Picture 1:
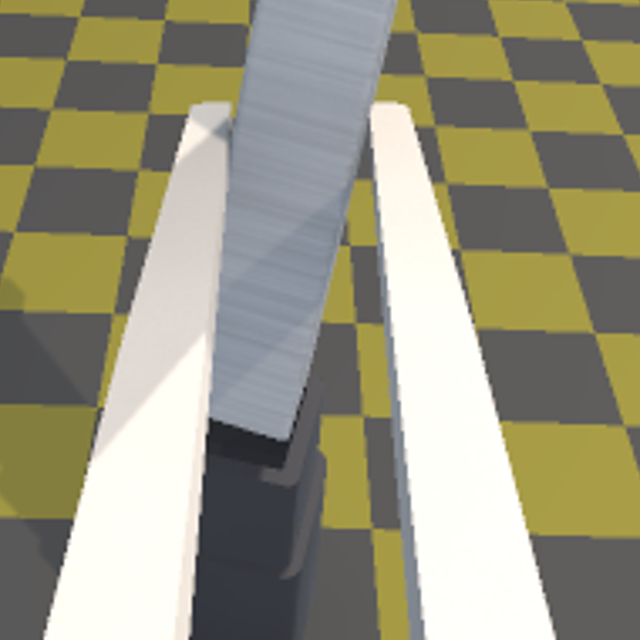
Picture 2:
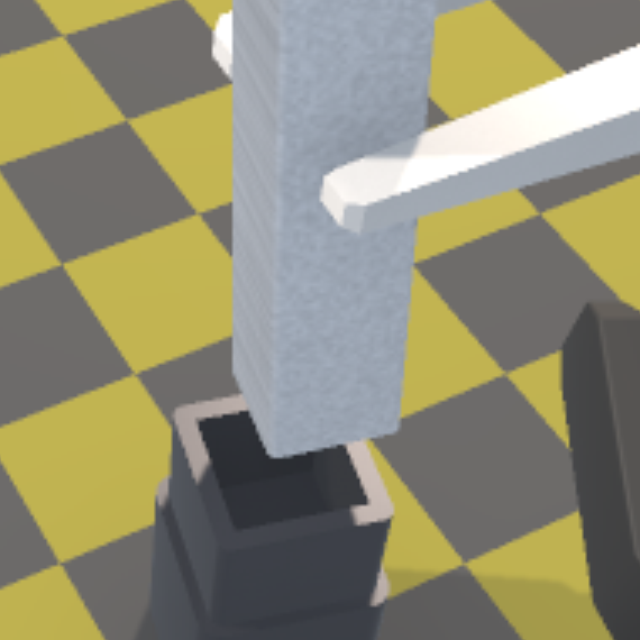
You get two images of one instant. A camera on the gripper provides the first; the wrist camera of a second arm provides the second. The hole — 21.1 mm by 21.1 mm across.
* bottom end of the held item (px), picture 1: (247, 385)
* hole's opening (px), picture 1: (241, 415)
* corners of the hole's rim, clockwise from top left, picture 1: (203, 364), (307, 386), (282, 470), (171, 445)
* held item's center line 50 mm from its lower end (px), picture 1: (295, 158)
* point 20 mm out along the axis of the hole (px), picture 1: (246, 333)
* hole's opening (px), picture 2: (281, 461)
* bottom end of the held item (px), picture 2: (313, 397)
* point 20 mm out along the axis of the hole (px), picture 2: (292, 379)
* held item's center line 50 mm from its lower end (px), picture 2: (325, 131)
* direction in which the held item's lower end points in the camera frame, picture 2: [0.06, 0.75, 0.66]
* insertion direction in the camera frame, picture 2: [0.01, 0.68, 0.73]
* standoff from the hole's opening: 12.2 mm
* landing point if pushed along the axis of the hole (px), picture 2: (306, 446)
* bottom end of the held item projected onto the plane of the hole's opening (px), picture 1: (244, 435)
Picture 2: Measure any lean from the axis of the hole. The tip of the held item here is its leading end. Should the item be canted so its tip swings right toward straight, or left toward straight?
Left
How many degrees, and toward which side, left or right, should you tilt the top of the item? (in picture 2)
4 degrees, right
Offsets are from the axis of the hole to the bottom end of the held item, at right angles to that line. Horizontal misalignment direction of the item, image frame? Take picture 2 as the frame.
right
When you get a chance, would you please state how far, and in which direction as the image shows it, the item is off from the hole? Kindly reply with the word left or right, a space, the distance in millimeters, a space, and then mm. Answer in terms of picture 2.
right 3.4 mm
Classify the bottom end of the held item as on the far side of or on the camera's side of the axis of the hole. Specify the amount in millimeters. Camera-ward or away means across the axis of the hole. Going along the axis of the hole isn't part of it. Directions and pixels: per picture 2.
far side, 3.5 mm
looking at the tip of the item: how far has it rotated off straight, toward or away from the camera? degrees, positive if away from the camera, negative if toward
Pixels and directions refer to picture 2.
-5°
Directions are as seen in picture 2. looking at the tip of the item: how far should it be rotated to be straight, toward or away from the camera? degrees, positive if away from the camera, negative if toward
+5°
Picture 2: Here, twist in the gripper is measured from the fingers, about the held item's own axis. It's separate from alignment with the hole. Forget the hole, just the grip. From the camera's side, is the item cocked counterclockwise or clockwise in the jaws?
clockwise
